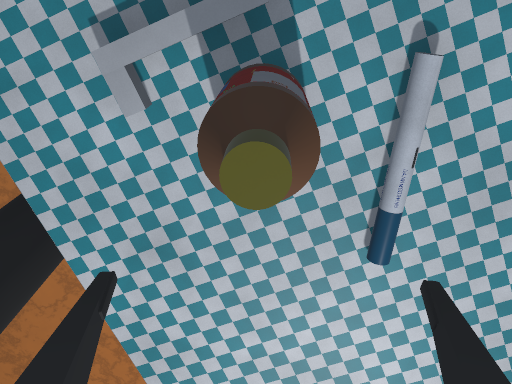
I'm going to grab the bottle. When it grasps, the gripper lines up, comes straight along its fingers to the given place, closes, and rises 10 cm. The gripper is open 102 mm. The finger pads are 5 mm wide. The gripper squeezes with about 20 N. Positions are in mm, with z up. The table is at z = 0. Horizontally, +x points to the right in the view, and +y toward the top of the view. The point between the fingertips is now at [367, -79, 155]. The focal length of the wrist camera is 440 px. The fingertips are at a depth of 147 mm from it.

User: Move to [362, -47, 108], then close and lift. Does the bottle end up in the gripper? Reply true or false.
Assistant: true

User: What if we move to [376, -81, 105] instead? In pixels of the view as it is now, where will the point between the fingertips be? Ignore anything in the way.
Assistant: [288, 217]

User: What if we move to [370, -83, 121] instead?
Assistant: [274, 239]

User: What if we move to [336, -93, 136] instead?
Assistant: [187, 278]

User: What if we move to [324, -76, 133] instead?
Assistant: [155, 235]

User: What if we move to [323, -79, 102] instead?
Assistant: [171, 209]

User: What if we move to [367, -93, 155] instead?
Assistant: [266, 312]

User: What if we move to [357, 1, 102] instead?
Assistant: [243, 18]
